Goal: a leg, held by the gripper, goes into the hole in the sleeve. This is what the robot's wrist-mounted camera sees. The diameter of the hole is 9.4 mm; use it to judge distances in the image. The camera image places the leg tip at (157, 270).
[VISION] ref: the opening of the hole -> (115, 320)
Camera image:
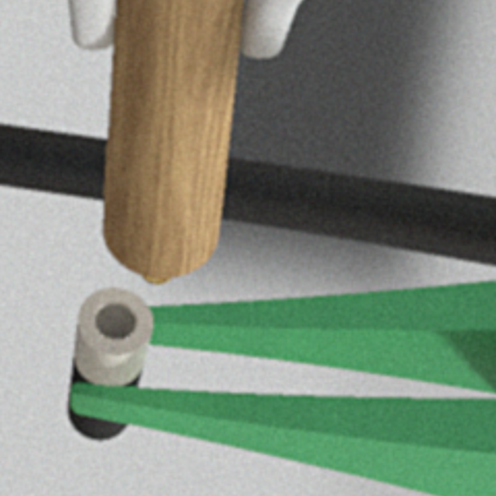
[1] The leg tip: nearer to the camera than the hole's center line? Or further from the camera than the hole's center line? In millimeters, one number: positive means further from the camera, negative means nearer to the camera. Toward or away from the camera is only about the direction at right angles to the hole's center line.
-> 4
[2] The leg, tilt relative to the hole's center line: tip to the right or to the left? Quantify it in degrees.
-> 4° right
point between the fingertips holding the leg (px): (176, 39)
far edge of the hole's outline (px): (119, 303)
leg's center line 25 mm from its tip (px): (162, 201)
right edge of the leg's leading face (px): (174, 273)
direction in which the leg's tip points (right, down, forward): [-0.02, 0.66, 0.75]
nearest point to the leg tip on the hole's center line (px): (122, 279)
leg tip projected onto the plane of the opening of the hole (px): (147, 311)
